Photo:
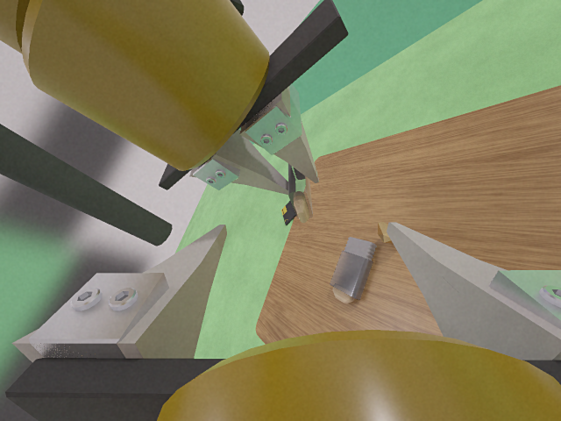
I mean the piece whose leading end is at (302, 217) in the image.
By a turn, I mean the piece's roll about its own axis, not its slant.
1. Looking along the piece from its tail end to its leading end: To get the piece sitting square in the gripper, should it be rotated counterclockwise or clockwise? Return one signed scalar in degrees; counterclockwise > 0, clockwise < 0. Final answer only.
-25

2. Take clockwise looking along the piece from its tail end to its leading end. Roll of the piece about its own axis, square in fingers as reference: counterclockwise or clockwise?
Counterclockwise

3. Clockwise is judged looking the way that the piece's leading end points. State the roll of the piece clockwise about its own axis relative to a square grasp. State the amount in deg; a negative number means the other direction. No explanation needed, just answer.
-25

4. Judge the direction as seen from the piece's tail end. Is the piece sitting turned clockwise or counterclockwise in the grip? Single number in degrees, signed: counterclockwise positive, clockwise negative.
25

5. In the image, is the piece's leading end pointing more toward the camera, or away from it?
Toward
